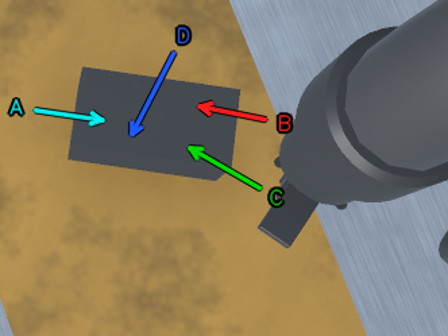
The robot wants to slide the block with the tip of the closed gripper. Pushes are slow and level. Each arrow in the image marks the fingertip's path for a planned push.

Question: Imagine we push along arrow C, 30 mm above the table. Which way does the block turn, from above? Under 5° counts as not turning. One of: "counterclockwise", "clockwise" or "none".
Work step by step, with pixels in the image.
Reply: The push goes from [260, 188] to [190, 148].
In the image, it goes mostly left.
The center of mass is at [151, 125].
The push's line passes through the center of mass.
Pushing left, through the center of mass, slides it with almost no turn.
Answer: none
